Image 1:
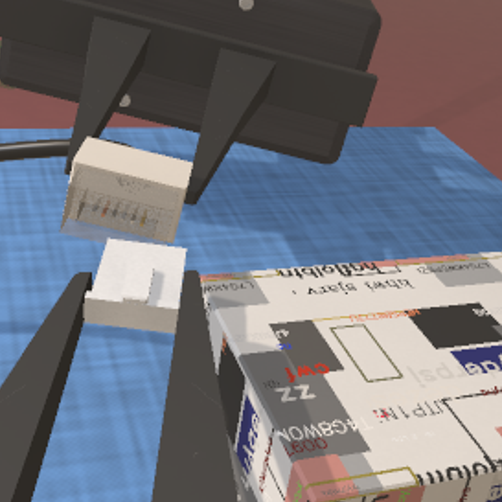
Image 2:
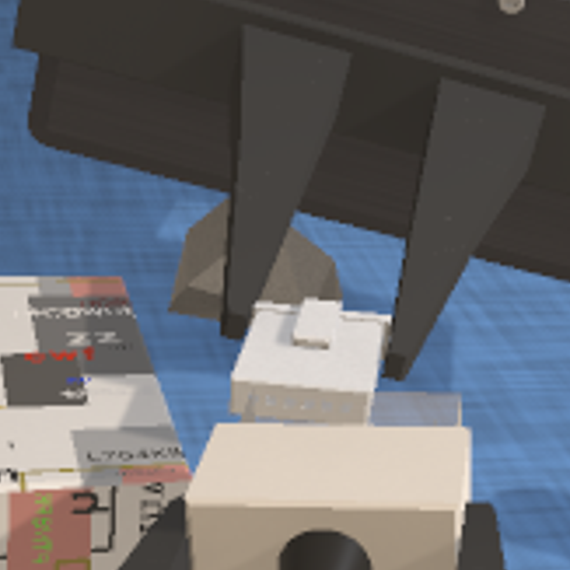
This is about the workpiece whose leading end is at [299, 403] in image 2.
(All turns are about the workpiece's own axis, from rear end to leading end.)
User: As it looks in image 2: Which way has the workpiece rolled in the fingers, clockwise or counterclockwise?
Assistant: counterclockwise
